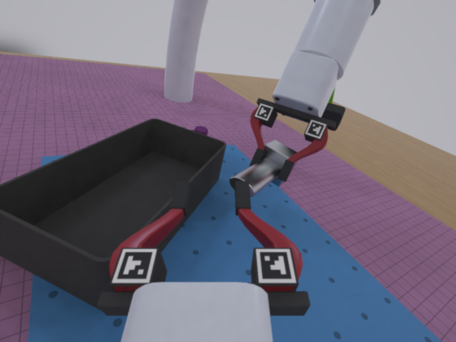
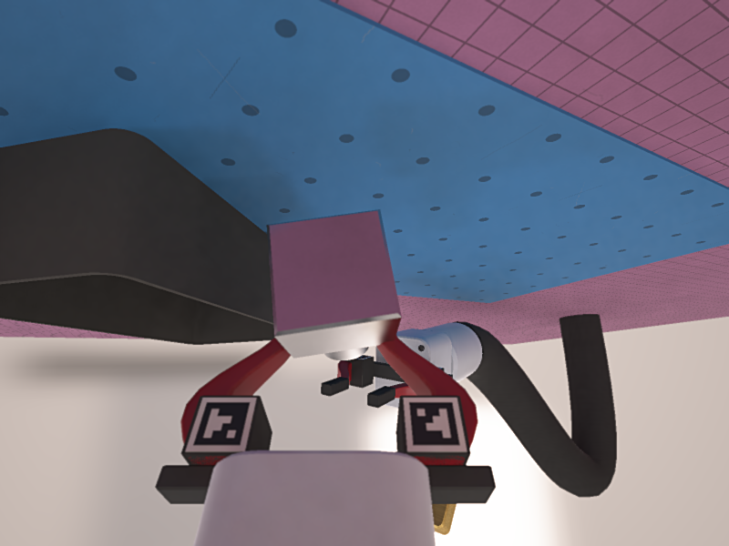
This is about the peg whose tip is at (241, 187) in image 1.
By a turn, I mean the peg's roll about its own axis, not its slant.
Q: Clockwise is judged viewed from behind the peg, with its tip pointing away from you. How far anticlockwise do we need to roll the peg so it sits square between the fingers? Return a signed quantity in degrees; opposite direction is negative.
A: -9
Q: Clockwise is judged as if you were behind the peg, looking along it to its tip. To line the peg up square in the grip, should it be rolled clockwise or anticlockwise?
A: Clockwise
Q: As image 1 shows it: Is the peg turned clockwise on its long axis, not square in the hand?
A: Yes
